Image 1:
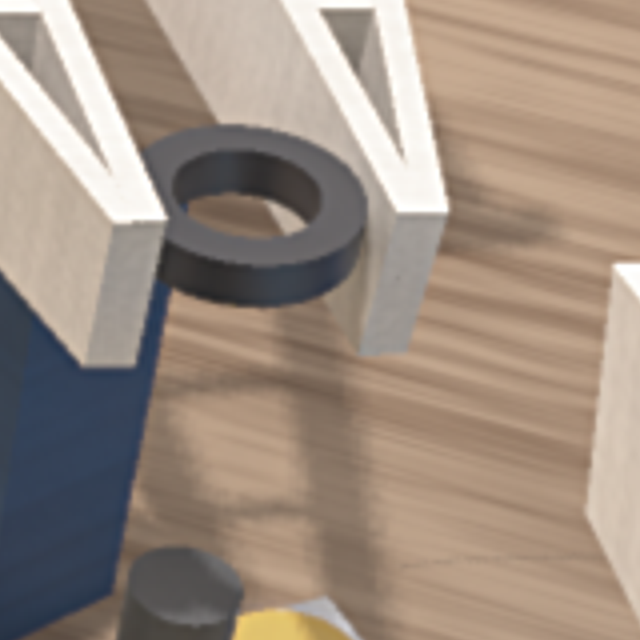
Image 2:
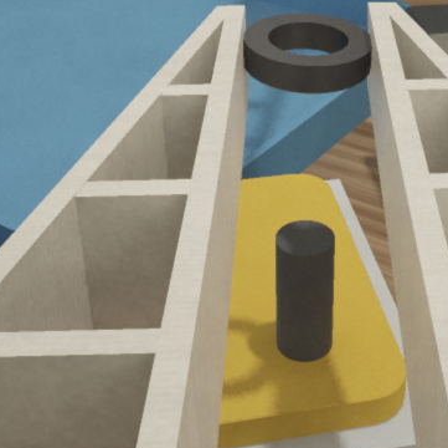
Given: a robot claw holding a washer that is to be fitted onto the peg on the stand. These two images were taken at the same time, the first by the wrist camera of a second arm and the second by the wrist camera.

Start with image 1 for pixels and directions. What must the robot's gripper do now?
Tilt the washer's rear end 2 deg to the right, pivoting on its leading end. Move the washer 1.4 mm to the right and 3.2 mm nearer to the camera. Then slide it straight on.

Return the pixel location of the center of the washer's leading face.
(239, 238)

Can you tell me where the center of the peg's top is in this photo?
(185, 584)

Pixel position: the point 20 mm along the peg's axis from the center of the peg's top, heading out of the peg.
(229, 384)

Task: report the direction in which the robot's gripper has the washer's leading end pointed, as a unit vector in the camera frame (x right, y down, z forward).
[-0.03, 0.75, 0.66]

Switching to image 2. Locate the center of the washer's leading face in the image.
(306, 65)

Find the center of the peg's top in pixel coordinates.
(305, 237)

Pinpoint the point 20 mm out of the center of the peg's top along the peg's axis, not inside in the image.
(306, 122)

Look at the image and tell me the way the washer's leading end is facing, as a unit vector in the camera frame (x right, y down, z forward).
[-0.06, 0.90, 0.43]

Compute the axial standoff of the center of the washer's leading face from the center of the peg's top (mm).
30.6

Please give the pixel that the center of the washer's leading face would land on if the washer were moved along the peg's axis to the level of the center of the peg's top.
(305, 251)

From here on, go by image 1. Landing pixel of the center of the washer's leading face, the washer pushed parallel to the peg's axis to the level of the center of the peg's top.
(173, 554)
